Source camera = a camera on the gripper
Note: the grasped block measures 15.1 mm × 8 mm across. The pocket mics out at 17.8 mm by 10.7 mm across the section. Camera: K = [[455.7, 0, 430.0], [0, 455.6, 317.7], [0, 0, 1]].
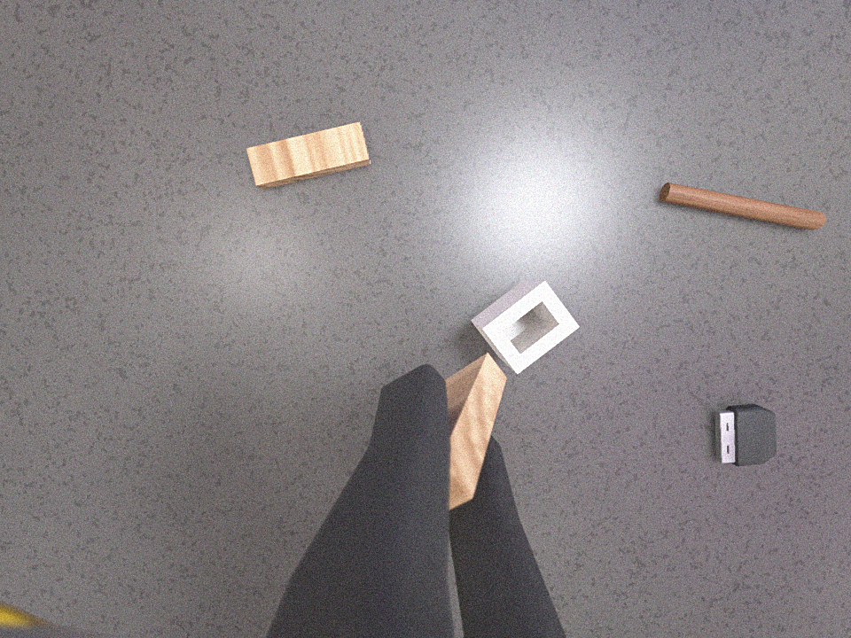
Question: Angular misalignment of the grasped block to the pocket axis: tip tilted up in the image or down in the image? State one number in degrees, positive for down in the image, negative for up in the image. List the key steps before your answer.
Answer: Tip at (473, 379)
20 mm back along its center line: (457, 417)
If it were straight, that would be at (485, 399)
The difference has a component of 19.5 px down in the image
At about 4.56 px/mm, that's 19.5 / 4.56 = 4.3 mm
Its rear end leans asin(4.3 / 20) = 12° that way, so its tip points up in the image
Answer: -12

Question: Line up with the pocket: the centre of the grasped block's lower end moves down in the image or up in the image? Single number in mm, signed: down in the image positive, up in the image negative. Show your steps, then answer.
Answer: Tip at (473, 379), pocket at (531, 327)
Gap along the axis ≈ 46.0 mm
Pushed straight in, it lands at (458, 352)
Its miss has a component of 24.8 px down in the image
Scale that way ≈ 2.77 px/mm
Offset = 24.8 / 2.77 = 9.0 mm
Answer: -9.0

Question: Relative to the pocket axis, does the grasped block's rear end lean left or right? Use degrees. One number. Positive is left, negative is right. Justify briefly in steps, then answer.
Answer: Tip at (473, 379)
20 mm back along its center line: (457, 417)
If it were straight, that would be at (485, 399)
The difference has a component of 27.2 px left
At about 4.63 px/mm, that's 27.2 / 4.63 = 5.9 mm
Its rear end leans asin(5.9 / 20) = 17° that way, so its tip points right
Answer: 17

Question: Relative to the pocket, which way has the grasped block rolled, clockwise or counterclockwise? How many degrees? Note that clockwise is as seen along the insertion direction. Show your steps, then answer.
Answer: Across its tip, its midline runs from (464, 367) to (483, 391)
Matched to the pocket, that would run from (464, 367) to (483, 391)
So it's rolled about 0°
Answer: 0°

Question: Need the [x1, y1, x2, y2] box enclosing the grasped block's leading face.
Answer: [442, 352, 506, 405]

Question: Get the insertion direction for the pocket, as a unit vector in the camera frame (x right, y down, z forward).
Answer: [-0.03, -0.07, 1.00]

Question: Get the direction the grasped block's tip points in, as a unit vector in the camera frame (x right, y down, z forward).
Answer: [0.27, -0.28, 0.92]

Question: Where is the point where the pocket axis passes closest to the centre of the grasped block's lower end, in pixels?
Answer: (574, 344)
